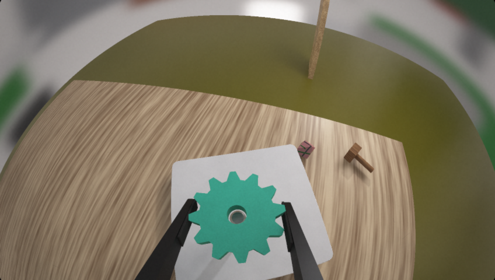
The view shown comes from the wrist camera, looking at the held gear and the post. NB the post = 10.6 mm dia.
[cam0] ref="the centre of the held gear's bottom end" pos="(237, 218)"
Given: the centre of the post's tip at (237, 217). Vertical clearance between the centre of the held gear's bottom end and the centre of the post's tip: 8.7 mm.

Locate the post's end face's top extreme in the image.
(237, 212)

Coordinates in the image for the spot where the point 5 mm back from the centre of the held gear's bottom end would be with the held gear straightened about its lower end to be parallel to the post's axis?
(237, 216)

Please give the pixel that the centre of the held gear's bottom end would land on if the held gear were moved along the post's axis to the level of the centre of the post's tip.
(238, 221)

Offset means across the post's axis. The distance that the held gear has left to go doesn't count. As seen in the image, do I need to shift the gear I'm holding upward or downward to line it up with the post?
upward

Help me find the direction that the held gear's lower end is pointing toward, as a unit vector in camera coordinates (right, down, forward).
[0.01, 0.62, 0.79]

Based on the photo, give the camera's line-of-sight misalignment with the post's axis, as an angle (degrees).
13°
